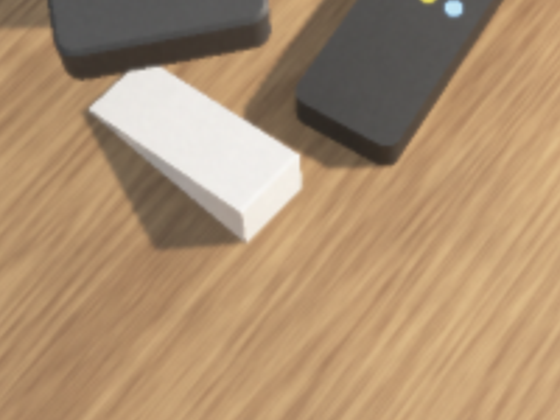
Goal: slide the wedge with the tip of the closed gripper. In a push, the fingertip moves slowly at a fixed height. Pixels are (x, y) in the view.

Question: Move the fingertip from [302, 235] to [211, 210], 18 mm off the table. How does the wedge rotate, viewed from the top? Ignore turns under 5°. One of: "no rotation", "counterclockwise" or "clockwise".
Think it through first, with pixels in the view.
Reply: In the view, it goes mostly left.
The center of mass is at [213, 156]. Projected to the push's height, it's at [212, 147].
The push's line passes below the center of mass.
Pushing left, below the center of mass, turns it clockwise.
Answer: clockwise
